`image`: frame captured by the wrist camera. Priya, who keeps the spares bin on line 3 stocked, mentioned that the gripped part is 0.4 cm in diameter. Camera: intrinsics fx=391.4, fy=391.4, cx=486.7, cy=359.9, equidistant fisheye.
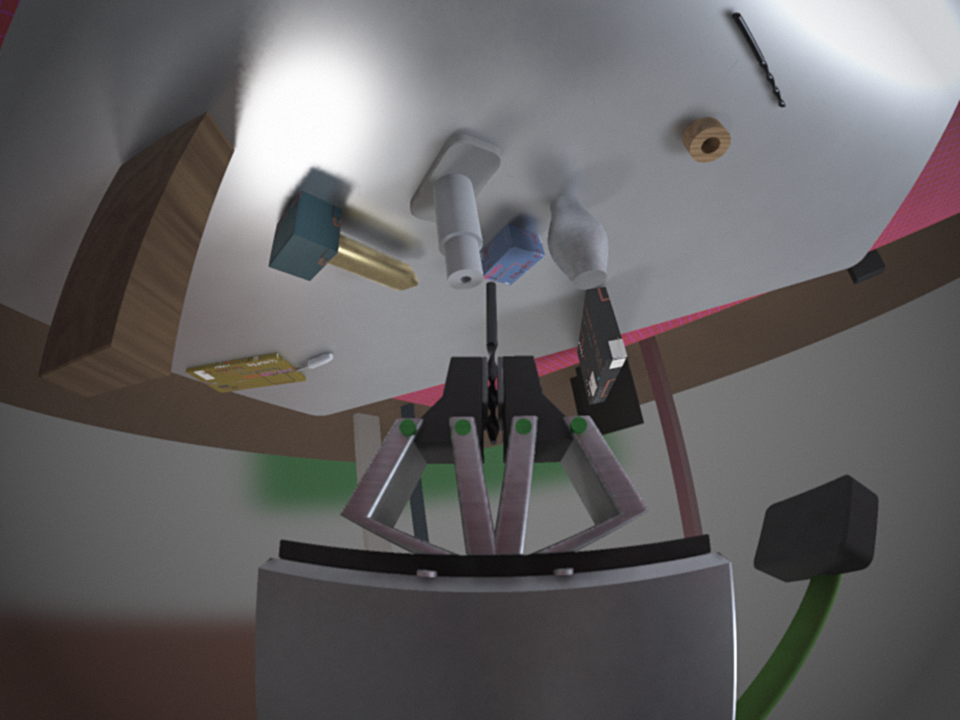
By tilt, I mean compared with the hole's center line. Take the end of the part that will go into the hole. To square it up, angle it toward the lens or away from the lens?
Toward the lens
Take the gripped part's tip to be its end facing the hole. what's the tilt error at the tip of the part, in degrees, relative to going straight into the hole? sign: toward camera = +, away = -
-9°
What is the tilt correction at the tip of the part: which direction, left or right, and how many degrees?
Left, 7°
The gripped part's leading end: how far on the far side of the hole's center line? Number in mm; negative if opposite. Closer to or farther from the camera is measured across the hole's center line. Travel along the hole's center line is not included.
2.9
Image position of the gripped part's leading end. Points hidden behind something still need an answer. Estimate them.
(491, 284)
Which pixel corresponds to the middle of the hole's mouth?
(465, 279)
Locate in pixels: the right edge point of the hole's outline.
(471, 278)
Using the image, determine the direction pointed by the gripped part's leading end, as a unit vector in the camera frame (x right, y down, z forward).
[-0.01, -0.86, 0.50]
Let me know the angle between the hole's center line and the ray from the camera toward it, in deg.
56 degrees
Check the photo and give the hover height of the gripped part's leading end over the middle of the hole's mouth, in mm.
1.9 mm
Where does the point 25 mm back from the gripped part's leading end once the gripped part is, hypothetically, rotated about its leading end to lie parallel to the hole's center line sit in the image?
(501, 343)
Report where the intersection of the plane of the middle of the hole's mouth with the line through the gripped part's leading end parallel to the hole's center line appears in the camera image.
(490, 280)
